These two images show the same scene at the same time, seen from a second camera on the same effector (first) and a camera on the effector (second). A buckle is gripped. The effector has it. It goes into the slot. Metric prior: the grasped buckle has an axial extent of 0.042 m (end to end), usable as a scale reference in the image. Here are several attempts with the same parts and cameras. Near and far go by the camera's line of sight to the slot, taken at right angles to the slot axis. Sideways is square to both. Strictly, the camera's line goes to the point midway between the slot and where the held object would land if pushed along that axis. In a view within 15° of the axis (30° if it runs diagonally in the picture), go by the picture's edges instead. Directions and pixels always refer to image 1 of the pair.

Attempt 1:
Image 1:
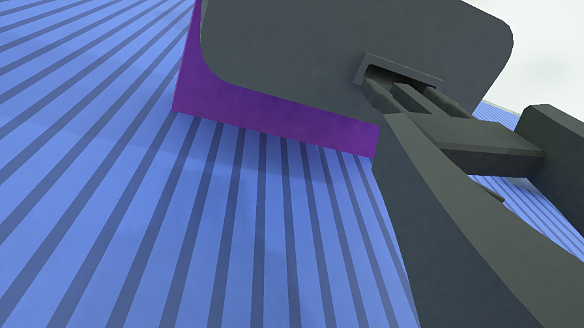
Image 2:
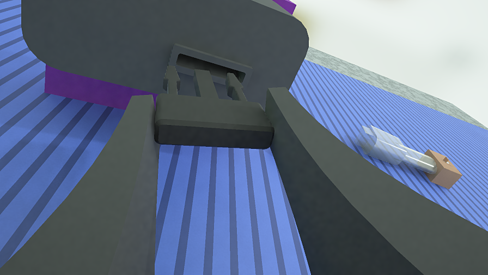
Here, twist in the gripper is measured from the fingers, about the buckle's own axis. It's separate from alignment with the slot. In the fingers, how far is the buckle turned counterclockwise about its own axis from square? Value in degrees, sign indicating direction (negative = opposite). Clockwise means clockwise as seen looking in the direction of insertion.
-11
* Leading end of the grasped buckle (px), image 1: (397, 89)
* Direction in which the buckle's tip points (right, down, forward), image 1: [-0.22, -0.54, 0.81]
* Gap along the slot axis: 7 mm

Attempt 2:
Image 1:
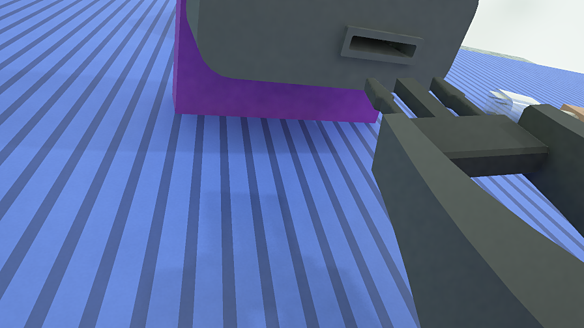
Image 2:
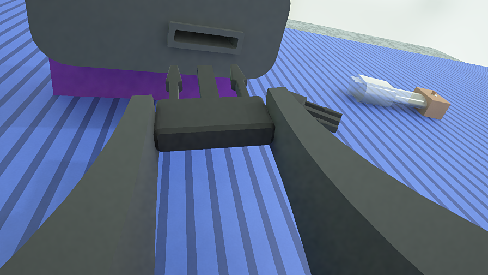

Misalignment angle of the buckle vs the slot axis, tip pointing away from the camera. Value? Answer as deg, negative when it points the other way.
7

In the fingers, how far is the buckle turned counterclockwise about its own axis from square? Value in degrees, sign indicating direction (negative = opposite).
-2

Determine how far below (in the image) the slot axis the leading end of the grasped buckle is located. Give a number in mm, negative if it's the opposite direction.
6
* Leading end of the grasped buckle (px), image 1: (402, 84)
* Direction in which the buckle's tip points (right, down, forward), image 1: [-0.18, -0.59, 0.79]
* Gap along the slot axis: 24 mm

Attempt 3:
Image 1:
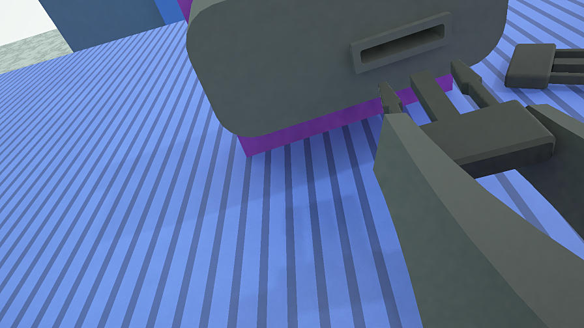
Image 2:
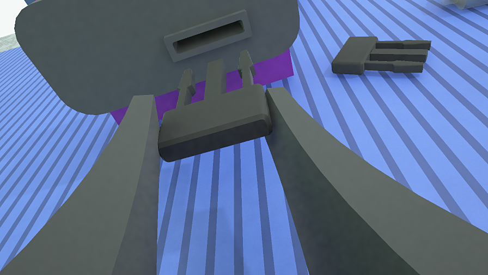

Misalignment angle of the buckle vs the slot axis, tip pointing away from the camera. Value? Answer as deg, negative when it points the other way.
4

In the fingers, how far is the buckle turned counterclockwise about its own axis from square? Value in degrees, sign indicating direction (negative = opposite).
21

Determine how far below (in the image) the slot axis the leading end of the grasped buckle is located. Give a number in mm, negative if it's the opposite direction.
4
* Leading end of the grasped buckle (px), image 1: (418, 77)
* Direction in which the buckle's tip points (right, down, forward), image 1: [-0.04, -0.65, 0.76]
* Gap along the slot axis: 11 mm

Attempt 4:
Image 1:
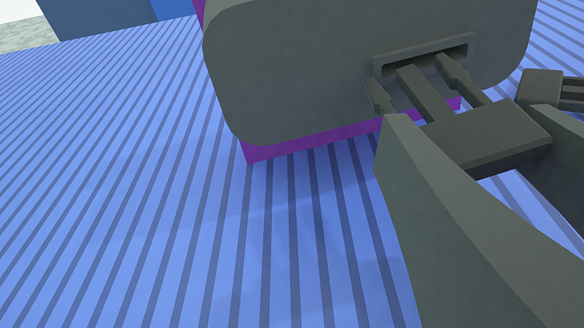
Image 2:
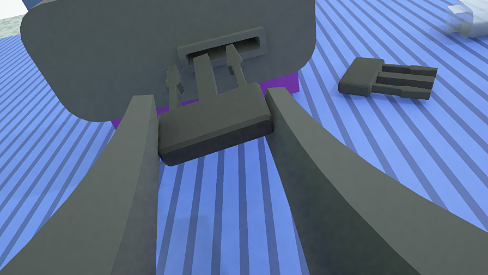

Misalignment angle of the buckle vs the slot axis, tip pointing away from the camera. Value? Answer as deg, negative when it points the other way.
-5

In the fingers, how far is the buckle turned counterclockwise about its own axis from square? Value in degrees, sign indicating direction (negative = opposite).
18

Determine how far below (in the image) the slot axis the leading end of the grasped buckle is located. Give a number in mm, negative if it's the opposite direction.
6
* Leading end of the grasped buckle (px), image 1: (403, 71)
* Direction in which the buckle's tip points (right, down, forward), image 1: [-0.19, -0.69, 0.70]
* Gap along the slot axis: 4 mm

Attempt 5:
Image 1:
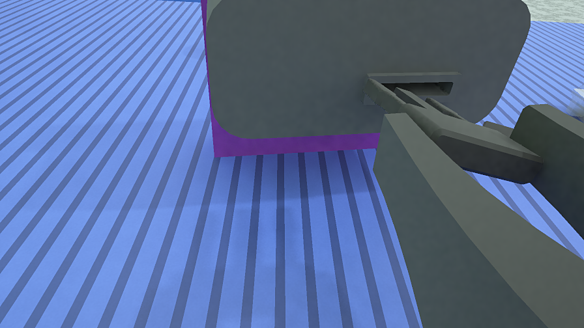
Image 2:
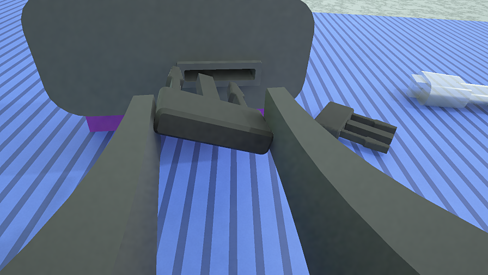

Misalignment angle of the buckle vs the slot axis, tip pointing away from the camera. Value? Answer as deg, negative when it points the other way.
4

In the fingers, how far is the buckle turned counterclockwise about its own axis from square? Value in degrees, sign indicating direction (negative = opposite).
-19

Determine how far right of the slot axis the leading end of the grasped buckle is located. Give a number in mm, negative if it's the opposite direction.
-4
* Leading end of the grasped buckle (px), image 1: (399, 95)
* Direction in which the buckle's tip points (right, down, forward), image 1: [-0.19, -0.49, 0.85]
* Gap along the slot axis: 4 mm
